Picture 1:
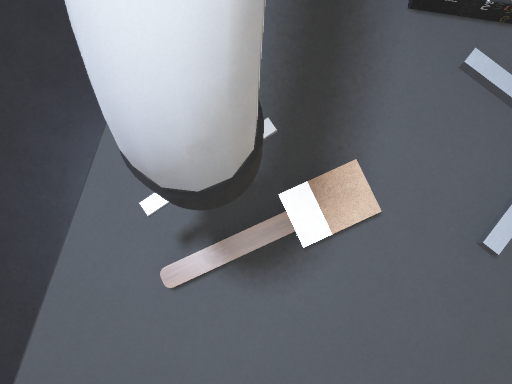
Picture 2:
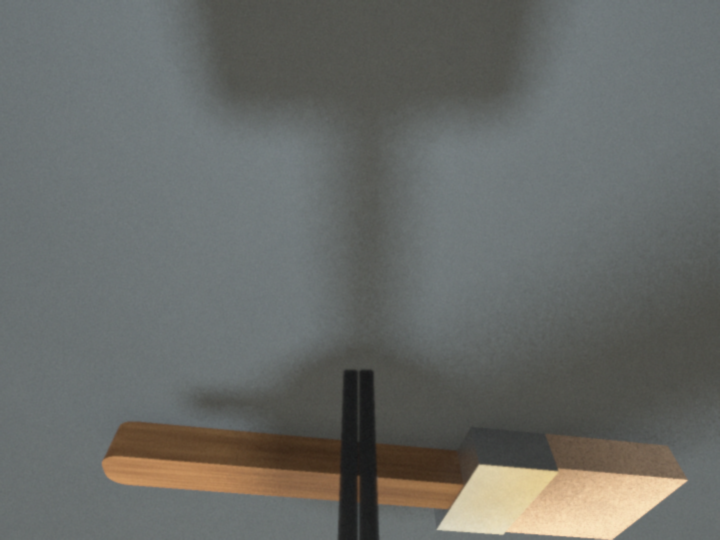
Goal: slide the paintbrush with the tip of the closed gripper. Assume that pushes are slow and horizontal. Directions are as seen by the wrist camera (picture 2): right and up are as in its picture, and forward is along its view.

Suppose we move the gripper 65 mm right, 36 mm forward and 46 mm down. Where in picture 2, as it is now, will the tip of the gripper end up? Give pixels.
(545, 486)

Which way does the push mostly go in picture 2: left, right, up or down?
right

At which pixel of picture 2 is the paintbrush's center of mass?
(447, 480)

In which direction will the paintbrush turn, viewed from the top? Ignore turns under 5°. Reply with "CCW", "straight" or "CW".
CW
